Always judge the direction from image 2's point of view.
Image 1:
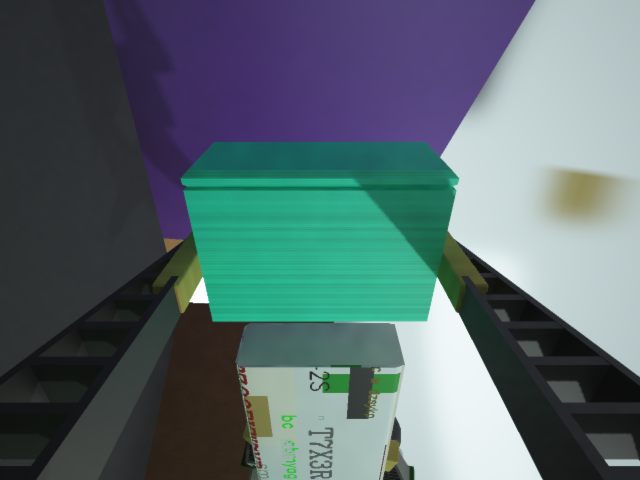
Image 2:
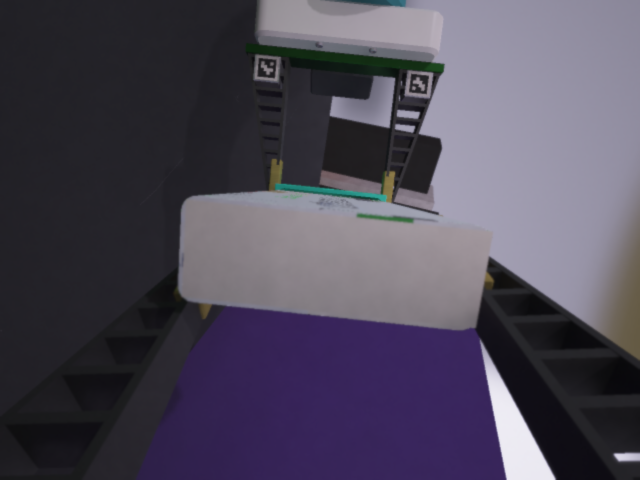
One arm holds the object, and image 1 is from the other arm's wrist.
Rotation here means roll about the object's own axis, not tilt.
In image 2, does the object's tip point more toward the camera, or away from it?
away

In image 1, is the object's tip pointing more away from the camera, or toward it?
toward

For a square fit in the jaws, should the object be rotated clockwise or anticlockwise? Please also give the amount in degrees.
9° anticlockwise
